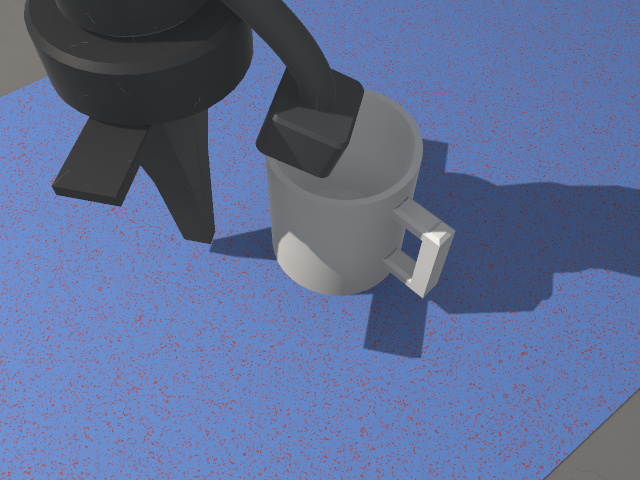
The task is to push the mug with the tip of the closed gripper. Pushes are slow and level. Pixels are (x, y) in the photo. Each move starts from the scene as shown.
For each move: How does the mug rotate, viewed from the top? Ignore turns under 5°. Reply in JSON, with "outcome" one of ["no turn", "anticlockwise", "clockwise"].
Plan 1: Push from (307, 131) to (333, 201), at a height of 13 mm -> {"outcome": "no turn"}
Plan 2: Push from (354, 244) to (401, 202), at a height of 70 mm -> {"outcome": "anticlockwise"}
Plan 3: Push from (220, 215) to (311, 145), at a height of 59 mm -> {"outcome": "clockwise"}
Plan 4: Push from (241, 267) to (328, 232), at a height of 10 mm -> {"outcome": "clockwise"}
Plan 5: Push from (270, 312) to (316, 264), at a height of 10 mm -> {"outcome": "no turn"}
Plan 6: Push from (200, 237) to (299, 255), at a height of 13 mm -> {"outcome": "anticlockwise"}
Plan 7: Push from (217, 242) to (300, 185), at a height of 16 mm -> {"outcome": "clockwise"}
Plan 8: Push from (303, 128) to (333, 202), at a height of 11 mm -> {"outcome": "no turn"}
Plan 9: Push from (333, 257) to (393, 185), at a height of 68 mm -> {"outcome": "anticlockwise"}
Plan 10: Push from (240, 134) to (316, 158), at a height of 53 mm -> {"outcome": "clockwise"}
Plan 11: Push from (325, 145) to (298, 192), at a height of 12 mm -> {"outcome": "anticlockwise"}
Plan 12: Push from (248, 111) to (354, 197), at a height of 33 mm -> {"outcome": "clockwise"}
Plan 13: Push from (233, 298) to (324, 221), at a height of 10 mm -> {"outcome": "clockwise"}
